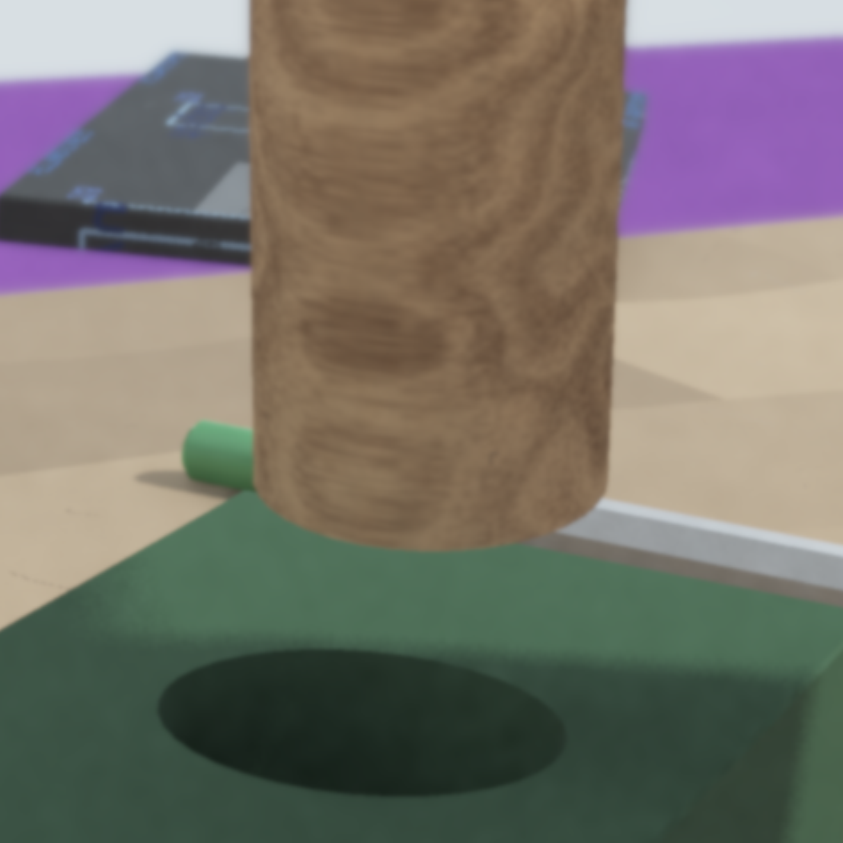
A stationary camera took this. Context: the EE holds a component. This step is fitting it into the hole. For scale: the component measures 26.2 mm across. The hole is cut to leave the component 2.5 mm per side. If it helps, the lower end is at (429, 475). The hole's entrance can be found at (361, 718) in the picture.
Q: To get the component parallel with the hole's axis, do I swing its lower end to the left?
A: Yes

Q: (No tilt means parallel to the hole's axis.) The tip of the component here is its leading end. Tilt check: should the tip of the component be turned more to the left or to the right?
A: left

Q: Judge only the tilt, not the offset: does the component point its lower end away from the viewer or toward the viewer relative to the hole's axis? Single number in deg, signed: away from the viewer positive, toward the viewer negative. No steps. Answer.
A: 8
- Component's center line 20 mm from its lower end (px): (433, 218)
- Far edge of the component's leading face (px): (433, 406)
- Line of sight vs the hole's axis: 69°
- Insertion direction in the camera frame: [-0.06, 0.94, 0.34]
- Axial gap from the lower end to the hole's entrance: 19.6 mm
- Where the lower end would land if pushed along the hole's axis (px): (408, 722)
